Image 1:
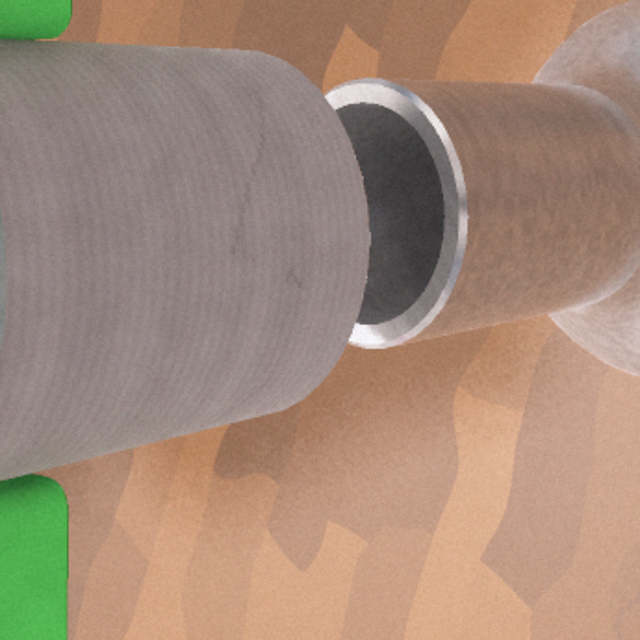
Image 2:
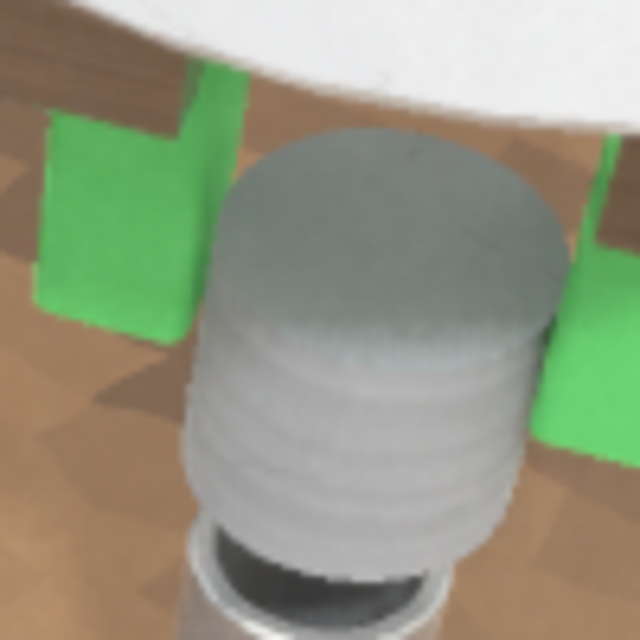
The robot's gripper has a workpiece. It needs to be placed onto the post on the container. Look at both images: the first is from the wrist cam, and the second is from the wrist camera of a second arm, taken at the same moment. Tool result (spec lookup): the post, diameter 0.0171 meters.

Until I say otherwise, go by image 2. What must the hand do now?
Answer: It's lined up and straight, so push it straight on.
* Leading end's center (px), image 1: (244, 231)
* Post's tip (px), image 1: (362, 213)
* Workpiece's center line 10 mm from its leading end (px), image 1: (61, 249)
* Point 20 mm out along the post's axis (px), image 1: (21, 243)
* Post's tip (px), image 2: (321, 548)
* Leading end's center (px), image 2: (346, 461)
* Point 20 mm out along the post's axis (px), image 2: (367, 322)
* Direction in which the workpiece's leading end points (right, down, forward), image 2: [-0.02, 0.61, 0.79]
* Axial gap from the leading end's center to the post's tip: 8 mm
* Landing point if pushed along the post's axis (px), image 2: (328, 549)
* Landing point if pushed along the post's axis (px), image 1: (362, 220)
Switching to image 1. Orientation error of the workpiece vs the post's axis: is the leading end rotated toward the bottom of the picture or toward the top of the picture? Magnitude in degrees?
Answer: 0°
